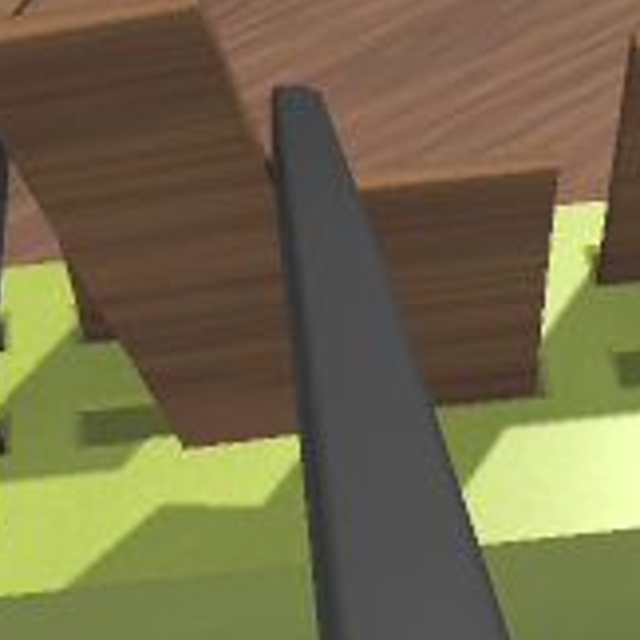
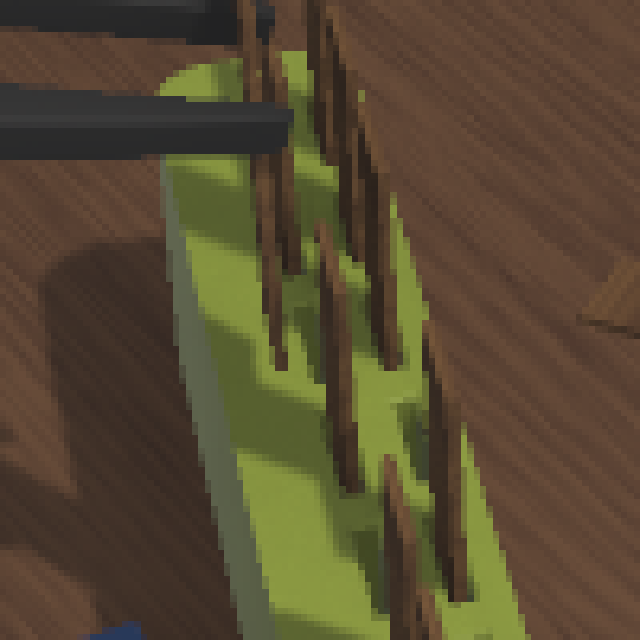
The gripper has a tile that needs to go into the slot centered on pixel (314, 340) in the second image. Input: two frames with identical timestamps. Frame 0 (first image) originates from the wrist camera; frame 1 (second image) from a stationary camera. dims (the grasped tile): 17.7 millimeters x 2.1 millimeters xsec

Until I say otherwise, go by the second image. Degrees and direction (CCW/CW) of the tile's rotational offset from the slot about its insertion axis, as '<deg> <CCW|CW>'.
3 CW
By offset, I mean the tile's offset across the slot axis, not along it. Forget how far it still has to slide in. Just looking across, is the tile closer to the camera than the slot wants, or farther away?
closer
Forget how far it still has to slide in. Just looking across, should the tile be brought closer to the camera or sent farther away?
farther away
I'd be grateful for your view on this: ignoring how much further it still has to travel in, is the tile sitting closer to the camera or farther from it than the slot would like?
closer
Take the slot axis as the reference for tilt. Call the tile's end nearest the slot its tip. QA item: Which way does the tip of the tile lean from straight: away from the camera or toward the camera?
The tip leans 9° toward the camera.
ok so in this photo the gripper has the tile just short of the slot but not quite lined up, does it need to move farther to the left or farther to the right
farther to the right
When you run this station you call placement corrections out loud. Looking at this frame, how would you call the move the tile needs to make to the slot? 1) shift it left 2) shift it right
2
